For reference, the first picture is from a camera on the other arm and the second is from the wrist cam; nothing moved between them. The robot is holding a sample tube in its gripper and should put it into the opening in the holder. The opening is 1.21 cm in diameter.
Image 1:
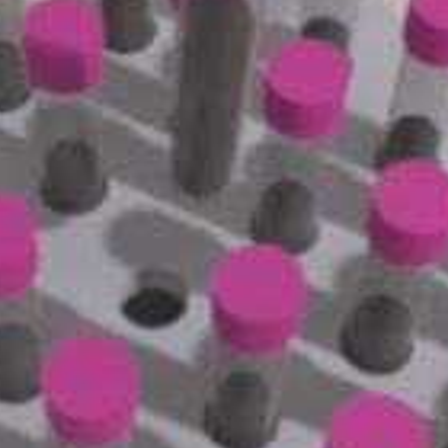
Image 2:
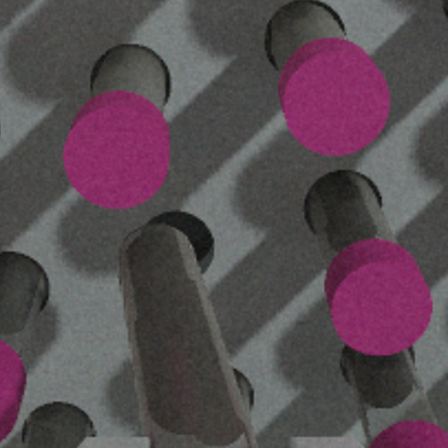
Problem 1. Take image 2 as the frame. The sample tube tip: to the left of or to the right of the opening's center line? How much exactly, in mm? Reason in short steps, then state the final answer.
Leading end at (155, 258), opening at (175, 248)
Gap along the axis ≈ 27.9 mm
Pushed straight in, it lands at (159, 197)
Its miss has a component of 18.5 px left
Scale that way ≈ 6.49 px/mm
Offset = 18.5 / 6.49 = 2.9 mm
=> left, 2.9 mm
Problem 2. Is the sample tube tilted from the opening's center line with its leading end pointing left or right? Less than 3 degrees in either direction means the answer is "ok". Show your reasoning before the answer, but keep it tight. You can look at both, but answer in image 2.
Leading end at (155, 258)
50 mm back along its center line: (197, 433)
If it were straight, that would be at (143, 431)
The difference has a component of 53.5 px right
At about 10.34 px/mm, that's 53.5 / 10.34 = 5.2 mm
Its rear end leans asin(5.2 / 50) = 6° that way, so its leading end points left
=> left
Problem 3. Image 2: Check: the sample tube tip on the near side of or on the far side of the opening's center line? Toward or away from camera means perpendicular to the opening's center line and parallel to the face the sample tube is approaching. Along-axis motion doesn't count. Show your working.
Image 2: leading end at (155, 258), opening at (175, 248)
Image 1: leading end at (200, 177), opening at (153, 297)
Let g be the gap along the axis, d the offset away from image 2's camera, and s the offset to the right in image 2
s ≈ -2.8 mm
In image 2 it looks 1.4 mm out along the axis: 0.33 g + 0.94 d + 0.02 s = 1.4
In image 1 it looks 18.4 mm out along the axis: 0.51 g - 0.23 d - 0.83 s = 18.4
Solving: g = 27.8 mm, d = -8.2 mm
=> near side
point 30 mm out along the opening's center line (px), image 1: (154, 195)
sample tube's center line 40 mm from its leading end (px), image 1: (219, 20)
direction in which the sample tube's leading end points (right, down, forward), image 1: [-0.01, 0.43, 0.90]
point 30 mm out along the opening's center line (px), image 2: (173, 321)
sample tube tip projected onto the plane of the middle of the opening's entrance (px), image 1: (195, 273)
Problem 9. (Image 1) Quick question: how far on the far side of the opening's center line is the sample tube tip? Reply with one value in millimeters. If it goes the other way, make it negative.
5.1
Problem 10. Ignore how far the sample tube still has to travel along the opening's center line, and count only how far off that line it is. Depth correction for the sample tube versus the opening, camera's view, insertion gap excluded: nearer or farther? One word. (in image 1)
nearer
